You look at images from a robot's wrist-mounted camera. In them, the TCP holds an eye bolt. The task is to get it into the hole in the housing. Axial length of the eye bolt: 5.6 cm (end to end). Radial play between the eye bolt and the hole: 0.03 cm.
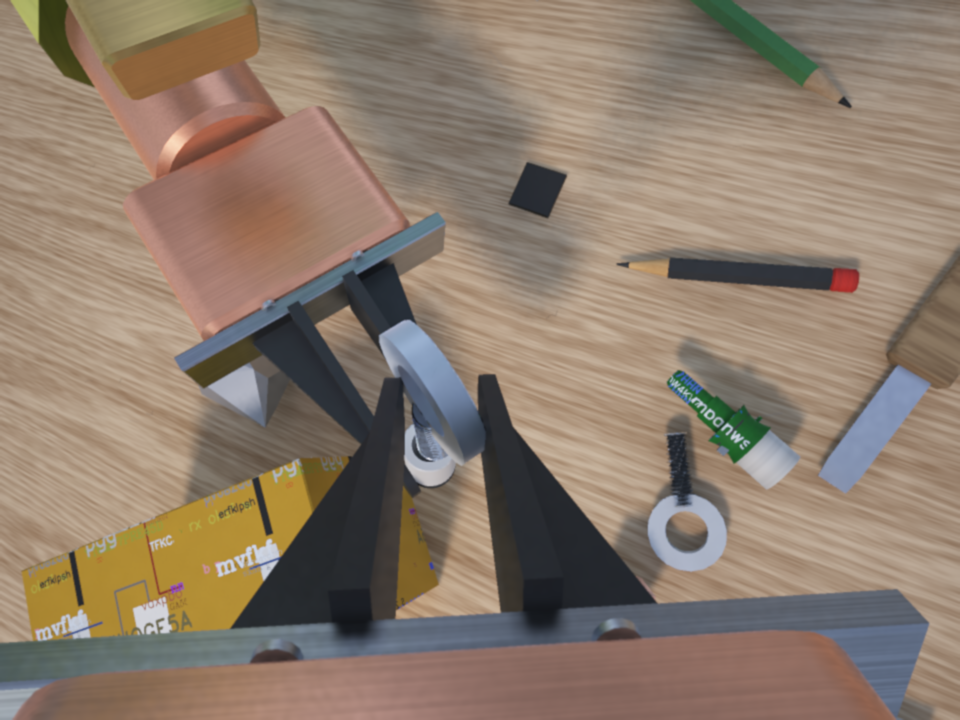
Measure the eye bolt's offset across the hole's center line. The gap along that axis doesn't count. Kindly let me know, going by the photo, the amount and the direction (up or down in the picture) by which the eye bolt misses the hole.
Down, 5.1 mm

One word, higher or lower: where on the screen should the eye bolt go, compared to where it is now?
higher

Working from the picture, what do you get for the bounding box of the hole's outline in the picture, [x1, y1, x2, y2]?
[411, 427, 447, 462]

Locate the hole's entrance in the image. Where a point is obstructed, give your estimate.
[429, 444]

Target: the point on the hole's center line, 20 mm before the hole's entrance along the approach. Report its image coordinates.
[427, 426]

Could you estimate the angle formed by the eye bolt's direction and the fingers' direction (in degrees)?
44 degrees

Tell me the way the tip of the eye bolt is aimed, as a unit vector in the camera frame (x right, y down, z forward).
[-0.05, 0.37, 0.93]

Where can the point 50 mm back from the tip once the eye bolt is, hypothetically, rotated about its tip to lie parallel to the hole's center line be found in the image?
[432, 377]

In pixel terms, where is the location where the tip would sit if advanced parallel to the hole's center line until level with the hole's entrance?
[436, 461]

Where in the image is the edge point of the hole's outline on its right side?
[447, 444]
